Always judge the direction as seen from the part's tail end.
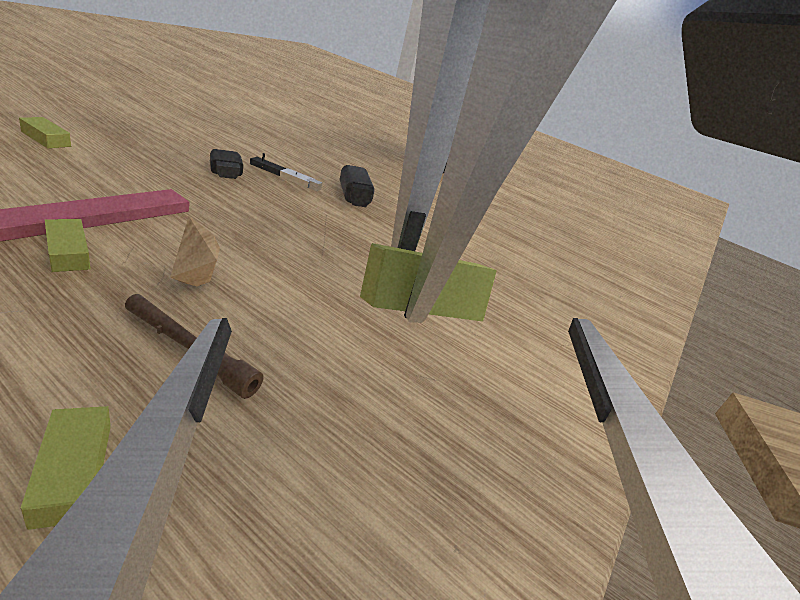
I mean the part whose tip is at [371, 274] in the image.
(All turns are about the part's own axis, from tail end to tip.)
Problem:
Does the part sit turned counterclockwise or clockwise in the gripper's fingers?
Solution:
Clockwise

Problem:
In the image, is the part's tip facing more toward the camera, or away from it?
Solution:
Toward
